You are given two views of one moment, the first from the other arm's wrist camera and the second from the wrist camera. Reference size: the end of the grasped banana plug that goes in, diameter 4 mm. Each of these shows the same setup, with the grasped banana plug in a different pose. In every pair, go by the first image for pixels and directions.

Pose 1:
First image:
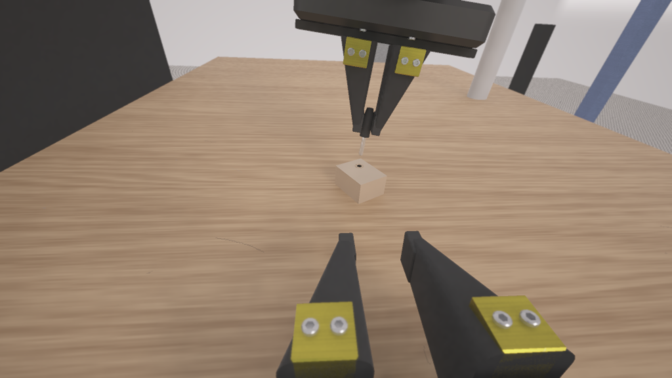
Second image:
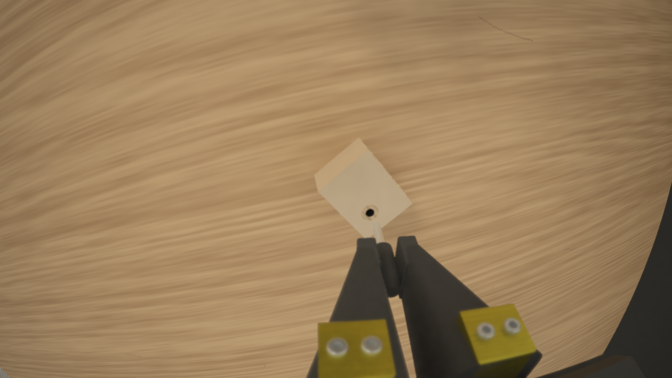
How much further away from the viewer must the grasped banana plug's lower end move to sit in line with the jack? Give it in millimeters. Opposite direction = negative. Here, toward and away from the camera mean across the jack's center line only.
0.0
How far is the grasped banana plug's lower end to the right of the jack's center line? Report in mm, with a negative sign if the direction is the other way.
0.0
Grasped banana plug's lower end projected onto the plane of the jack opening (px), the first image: (359, 166)
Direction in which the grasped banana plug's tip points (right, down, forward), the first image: [-0.14, 0.85, 0.50]

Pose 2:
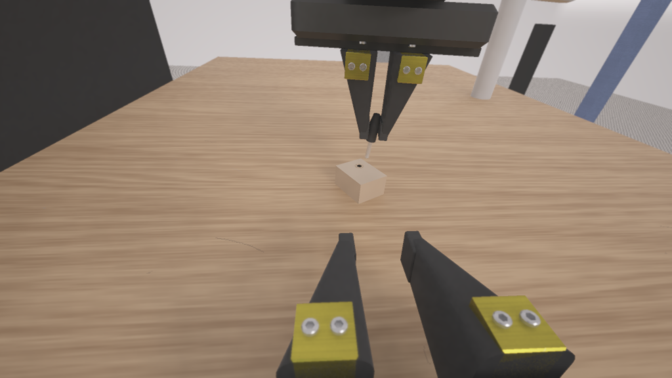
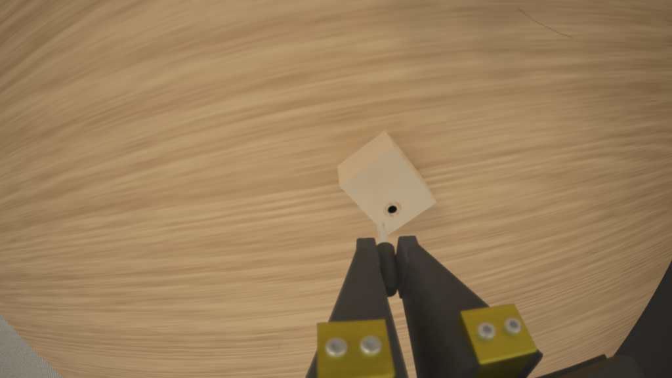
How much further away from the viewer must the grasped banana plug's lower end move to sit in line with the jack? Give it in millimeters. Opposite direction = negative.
-4.4
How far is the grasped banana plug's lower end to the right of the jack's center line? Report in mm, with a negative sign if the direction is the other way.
6.1
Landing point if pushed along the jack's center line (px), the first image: (365, 164)
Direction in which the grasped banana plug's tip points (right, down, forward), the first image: [-0.13, 0.79, 0.60]
